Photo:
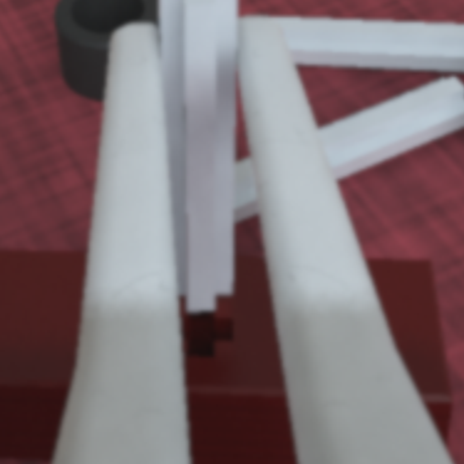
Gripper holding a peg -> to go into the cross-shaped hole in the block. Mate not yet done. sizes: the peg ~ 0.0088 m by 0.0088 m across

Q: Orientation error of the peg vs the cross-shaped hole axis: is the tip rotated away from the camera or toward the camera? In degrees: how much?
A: toward, 3.6°
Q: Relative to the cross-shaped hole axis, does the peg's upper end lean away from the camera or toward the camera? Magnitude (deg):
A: away, 3.6°
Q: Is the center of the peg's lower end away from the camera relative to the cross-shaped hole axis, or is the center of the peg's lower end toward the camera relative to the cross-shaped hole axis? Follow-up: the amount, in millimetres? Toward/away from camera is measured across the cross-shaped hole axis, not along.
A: 0.0 mm
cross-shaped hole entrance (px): (200, 328)
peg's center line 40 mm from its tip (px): (197, 54)
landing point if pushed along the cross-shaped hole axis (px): (201, 328)
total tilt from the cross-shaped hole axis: 4.0°
